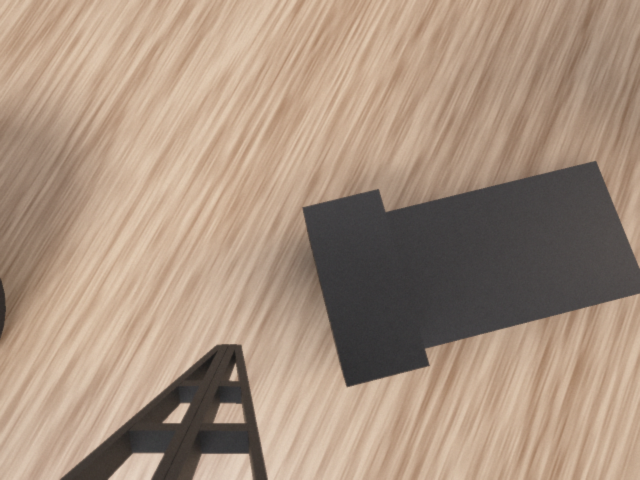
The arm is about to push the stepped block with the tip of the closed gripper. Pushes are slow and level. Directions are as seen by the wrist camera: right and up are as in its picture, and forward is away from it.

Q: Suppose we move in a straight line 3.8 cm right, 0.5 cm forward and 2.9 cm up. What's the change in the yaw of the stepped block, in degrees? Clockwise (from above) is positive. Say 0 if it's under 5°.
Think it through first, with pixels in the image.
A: The push goes from (229, 350) to (348, 258).
In the image, it goes mostly right.
The center of mass is at (432, 270). Projected to the push's height, it's at (454, 262).
The push's line passes above the center of mass.
Pushing right, above the center of mass, turns it clockwise.
Answer: 7

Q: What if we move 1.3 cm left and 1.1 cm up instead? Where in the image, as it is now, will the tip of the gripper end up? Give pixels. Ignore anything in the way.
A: (187, 317)

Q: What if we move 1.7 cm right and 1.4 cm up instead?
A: (281, 305)

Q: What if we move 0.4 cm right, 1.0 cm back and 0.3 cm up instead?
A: (235, 350)
